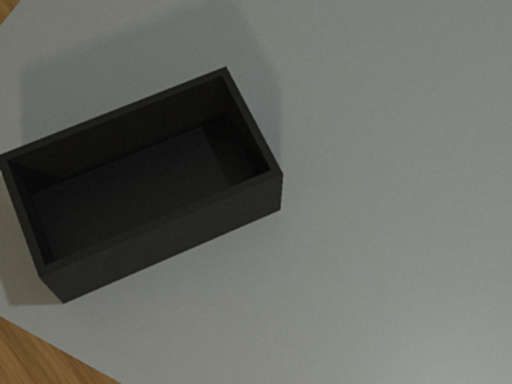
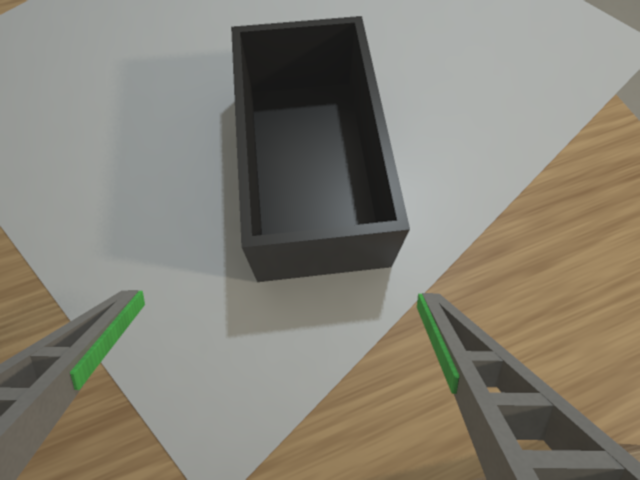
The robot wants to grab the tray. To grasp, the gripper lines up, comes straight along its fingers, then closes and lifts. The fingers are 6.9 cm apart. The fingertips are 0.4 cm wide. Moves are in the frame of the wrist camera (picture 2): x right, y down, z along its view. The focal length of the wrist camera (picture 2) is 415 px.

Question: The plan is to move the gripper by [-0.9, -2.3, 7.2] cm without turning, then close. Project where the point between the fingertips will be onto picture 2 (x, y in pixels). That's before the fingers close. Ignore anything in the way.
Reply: [274, 219]

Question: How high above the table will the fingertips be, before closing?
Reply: 2.2 cm

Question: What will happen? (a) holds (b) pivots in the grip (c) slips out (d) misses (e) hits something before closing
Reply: e

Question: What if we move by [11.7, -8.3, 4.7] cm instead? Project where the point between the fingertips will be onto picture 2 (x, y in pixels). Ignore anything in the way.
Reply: [611, 54]

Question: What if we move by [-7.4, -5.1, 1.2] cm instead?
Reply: [23, 110]
